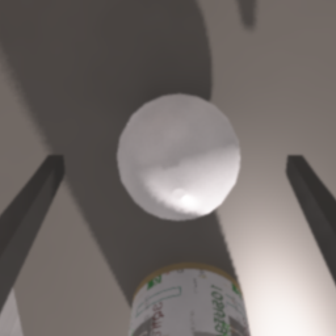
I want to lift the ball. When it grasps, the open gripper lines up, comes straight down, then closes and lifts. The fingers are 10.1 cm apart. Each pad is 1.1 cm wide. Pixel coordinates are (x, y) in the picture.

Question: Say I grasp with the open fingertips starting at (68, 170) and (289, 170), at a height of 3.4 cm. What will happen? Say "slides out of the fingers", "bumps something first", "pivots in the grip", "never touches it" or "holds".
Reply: holds
